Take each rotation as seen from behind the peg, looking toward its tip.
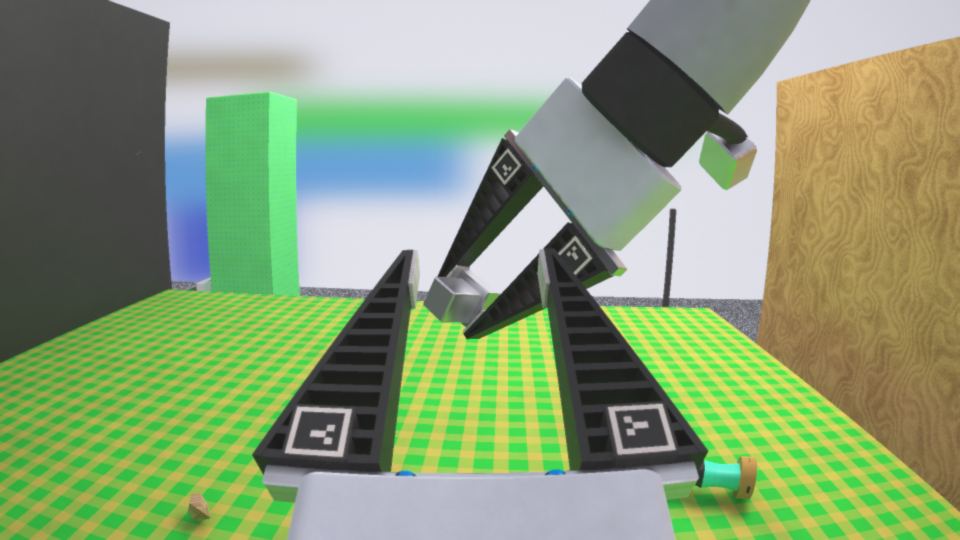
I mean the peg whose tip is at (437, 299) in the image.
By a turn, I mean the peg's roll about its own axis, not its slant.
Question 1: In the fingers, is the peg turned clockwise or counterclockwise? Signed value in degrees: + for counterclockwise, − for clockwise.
-19
